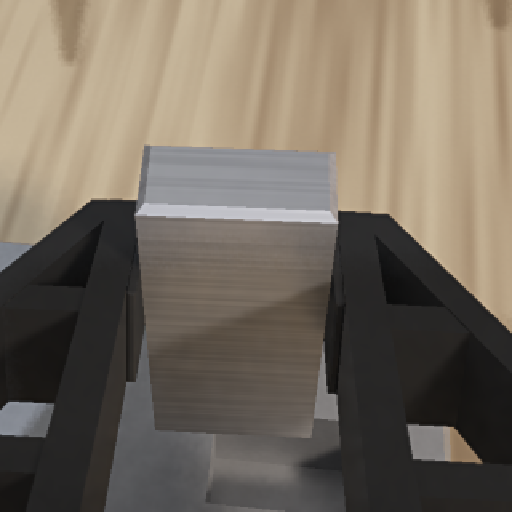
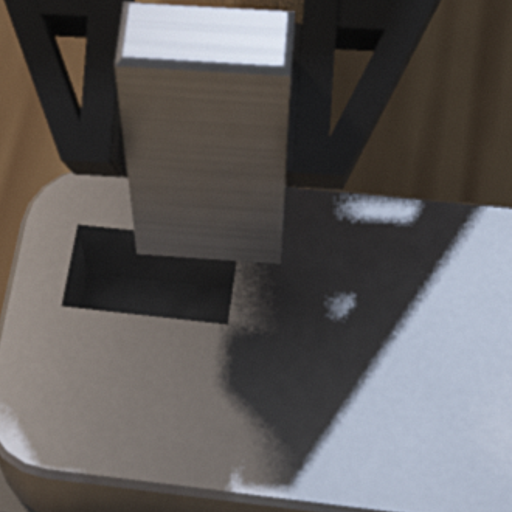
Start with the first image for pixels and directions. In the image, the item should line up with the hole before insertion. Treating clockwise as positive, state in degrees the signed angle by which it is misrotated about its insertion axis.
-3°

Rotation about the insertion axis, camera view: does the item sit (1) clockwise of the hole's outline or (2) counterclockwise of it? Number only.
2

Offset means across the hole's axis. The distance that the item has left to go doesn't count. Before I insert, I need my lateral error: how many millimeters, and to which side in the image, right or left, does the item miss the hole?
7 mm, left

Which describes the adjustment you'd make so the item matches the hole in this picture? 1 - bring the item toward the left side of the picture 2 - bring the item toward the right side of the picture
2

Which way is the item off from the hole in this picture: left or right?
left
